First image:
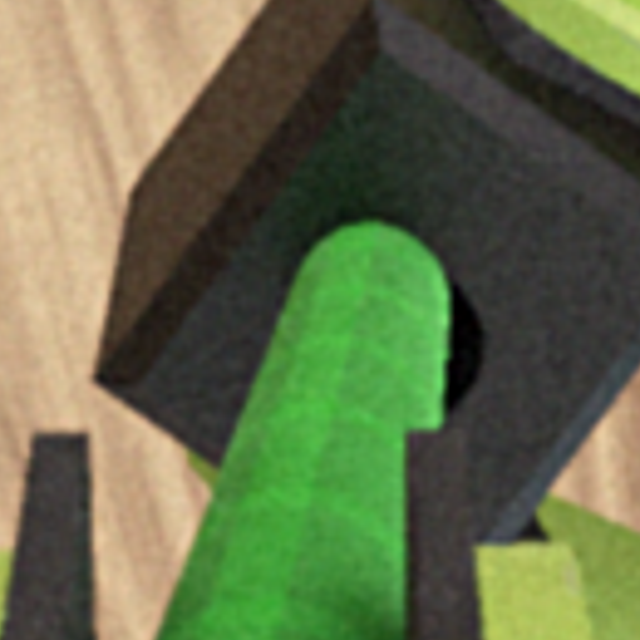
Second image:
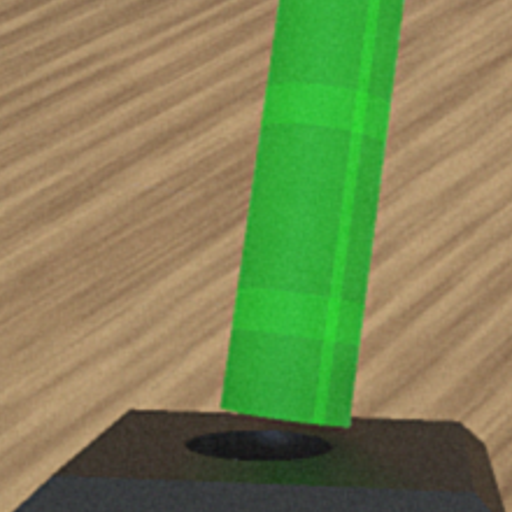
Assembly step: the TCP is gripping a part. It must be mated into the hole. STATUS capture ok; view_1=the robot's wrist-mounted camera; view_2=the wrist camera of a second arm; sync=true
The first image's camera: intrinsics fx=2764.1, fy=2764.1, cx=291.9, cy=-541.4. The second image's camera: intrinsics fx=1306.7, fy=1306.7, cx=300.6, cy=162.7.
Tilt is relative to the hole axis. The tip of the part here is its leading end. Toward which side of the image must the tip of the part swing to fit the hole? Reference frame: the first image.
Left

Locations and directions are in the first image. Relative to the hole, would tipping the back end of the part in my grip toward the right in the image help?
Yes

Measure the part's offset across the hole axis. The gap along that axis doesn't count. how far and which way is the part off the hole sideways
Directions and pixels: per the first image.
2 mm left

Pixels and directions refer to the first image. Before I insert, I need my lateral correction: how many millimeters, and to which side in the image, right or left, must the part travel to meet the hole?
2 mm, right

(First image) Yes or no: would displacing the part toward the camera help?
No

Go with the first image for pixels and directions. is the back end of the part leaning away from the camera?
no

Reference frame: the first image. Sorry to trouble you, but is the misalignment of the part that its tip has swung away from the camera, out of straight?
Yes
